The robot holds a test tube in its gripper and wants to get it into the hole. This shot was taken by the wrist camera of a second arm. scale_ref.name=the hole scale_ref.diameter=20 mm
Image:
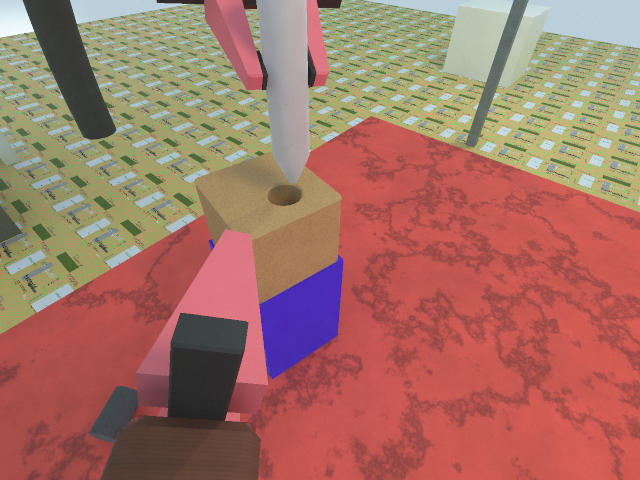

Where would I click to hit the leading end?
(293, 181)
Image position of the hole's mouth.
(284, 193)
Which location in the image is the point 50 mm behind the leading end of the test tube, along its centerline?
(287, 91)
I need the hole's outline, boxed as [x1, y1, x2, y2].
[267, 183, 301, 204]
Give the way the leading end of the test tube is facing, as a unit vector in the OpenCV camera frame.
[-0.01, 0.71, 0.70]
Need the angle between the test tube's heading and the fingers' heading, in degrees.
65°
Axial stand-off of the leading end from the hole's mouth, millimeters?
6.5 mm
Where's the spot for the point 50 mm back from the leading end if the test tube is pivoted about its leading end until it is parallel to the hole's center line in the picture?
(287, 91)
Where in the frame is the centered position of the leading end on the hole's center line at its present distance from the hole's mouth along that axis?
(283, 184)
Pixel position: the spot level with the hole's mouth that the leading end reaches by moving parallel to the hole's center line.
(293, 190)
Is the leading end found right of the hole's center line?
yes
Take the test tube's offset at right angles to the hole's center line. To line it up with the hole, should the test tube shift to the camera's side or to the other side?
the camera's side
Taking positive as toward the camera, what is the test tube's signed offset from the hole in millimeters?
-2.4 mm
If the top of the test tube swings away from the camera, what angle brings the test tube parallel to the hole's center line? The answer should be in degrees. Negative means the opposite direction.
0
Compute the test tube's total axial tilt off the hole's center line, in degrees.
0°
